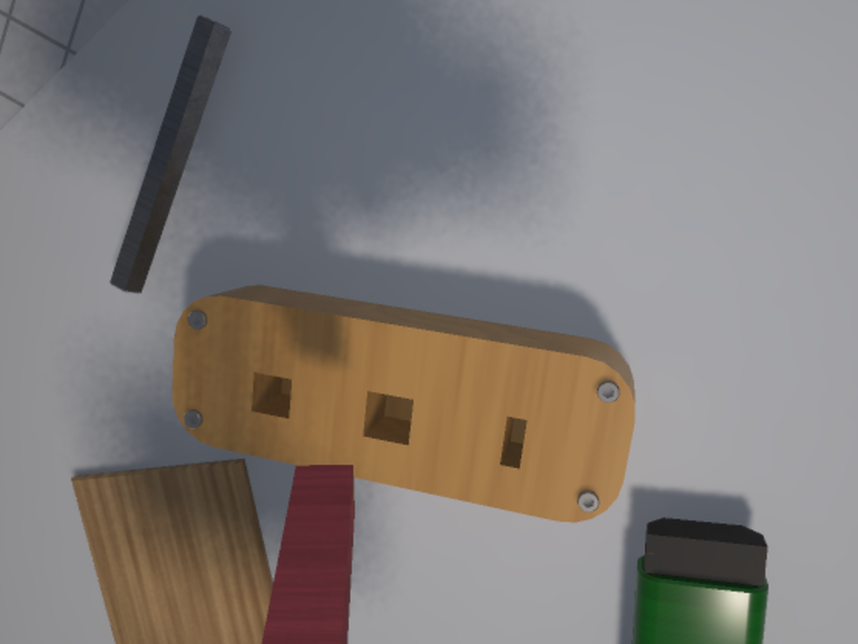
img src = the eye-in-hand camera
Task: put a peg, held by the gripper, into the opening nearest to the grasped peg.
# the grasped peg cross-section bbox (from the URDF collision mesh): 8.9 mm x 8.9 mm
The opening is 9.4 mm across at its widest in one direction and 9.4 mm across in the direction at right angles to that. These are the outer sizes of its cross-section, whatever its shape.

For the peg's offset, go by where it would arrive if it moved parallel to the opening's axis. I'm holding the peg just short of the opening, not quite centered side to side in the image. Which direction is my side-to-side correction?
Rightward.
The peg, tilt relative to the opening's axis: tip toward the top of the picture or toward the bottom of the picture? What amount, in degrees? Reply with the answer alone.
up, 11.5°
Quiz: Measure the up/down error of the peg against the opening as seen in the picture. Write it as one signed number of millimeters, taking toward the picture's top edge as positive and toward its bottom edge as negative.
-2.5 mm
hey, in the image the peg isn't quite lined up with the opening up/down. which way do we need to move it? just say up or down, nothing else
up
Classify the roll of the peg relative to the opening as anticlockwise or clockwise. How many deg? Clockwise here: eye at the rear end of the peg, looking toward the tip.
anticlockwise, 5.0°
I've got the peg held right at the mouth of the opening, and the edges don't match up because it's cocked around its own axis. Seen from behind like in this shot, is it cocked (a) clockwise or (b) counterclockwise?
b
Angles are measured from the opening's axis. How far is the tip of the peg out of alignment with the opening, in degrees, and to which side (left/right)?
16.9 degrees, left
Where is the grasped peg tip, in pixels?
[325, 489]
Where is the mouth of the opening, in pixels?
[388, 418]
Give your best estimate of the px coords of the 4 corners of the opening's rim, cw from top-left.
[367, 391], [413, 399], [408, 445], [362, 436]
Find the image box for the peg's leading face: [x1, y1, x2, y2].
[295, 464, 354, 513]
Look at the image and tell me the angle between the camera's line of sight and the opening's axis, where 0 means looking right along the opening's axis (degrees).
23.9°
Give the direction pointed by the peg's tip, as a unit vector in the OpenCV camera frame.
[-0.04, -0.40, 0.91]
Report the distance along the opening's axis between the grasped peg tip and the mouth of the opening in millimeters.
31.0 mm
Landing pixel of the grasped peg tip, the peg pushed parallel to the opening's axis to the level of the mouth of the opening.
[384, 430]
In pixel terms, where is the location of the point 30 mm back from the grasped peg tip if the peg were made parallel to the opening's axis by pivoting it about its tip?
[233, 581]
